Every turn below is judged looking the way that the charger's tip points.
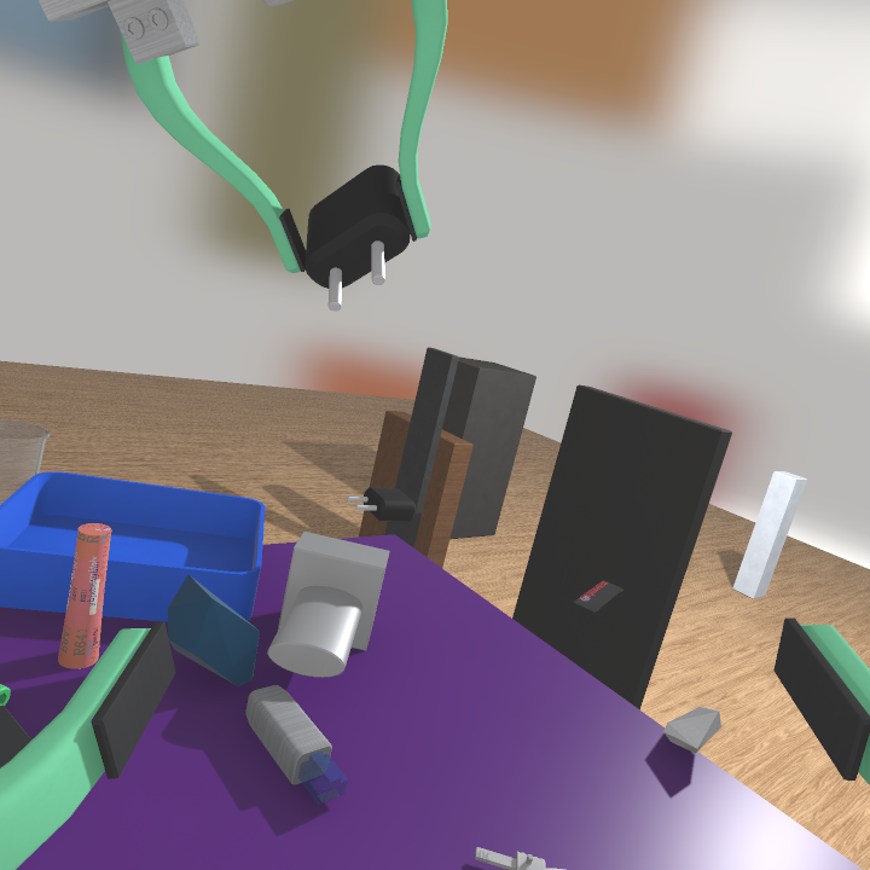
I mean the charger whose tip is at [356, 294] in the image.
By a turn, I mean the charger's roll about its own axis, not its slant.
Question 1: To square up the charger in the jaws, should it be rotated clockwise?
No
